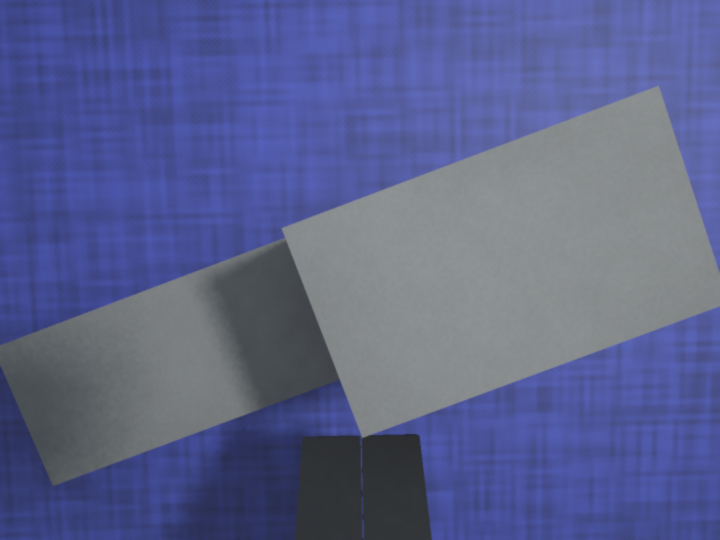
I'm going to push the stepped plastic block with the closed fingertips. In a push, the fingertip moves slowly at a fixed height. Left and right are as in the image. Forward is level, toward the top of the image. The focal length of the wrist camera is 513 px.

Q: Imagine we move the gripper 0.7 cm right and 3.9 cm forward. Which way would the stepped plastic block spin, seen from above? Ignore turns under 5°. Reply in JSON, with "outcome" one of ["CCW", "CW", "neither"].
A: {"outcome": "neither"}
